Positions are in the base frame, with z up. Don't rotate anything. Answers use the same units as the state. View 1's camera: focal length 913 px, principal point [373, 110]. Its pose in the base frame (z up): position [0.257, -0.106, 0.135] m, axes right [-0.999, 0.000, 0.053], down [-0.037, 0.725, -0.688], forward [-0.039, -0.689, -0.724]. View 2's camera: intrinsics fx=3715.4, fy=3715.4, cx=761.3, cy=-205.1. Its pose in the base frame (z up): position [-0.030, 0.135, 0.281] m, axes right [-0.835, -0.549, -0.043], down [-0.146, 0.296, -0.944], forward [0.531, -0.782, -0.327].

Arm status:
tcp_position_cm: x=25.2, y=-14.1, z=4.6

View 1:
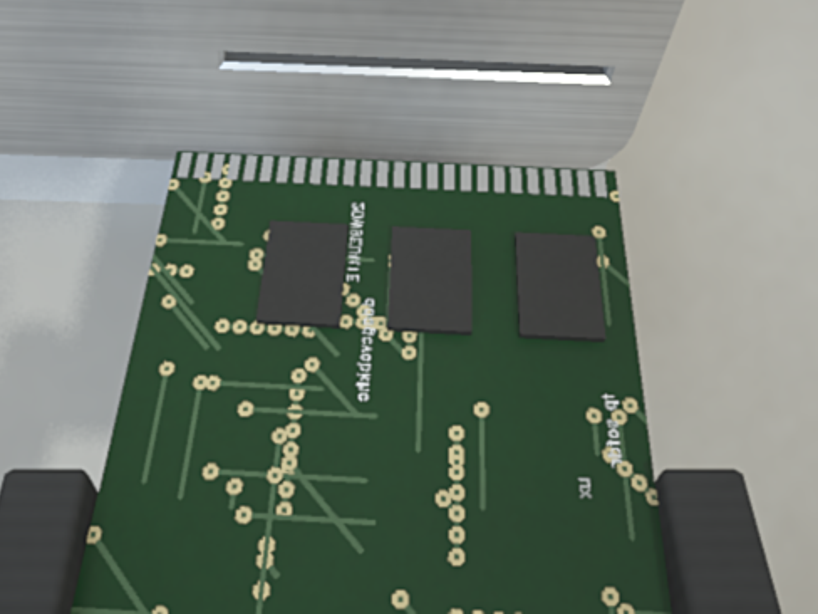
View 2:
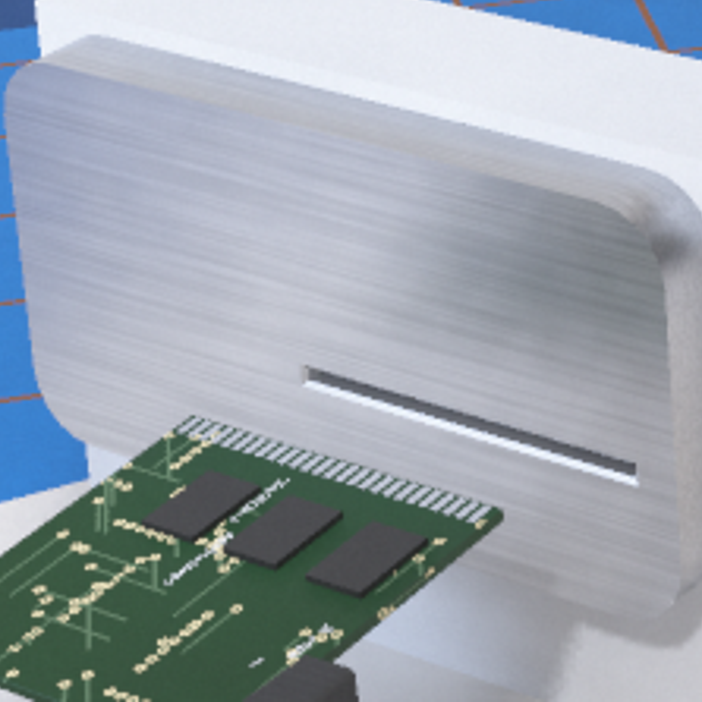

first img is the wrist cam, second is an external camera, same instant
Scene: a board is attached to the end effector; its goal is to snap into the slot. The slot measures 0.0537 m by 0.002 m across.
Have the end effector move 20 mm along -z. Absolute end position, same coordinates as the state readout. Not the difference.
x=25.2, y=-14.1, z=2.6
